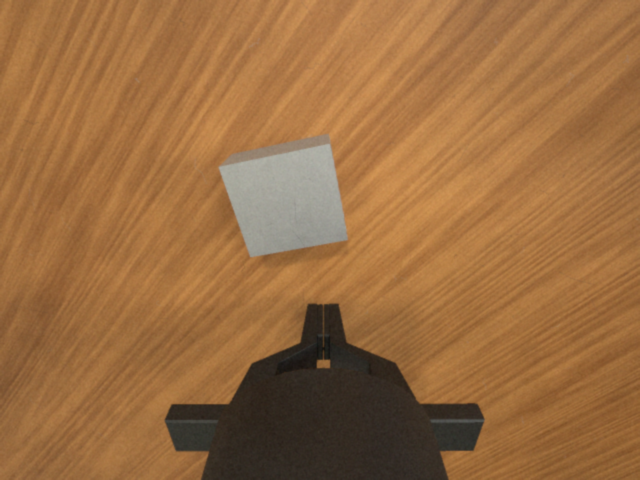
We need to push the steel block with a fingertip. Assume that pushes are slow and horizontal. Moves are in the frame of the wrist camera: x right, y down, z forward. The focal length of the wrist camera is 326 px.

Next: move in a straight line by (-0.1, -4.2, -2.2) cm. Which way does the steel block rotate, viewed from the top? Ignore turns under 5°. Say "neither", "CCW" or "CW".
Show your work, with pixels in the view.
The push goes from (323, 315) to (321, 217).
In the view, it goes mostly up.
The center of mass is at (289, 196).
The push's line passes right of the center of mass.
Pushing up, right of the center of mass, turns it counterclockwise.
Answer: CCW
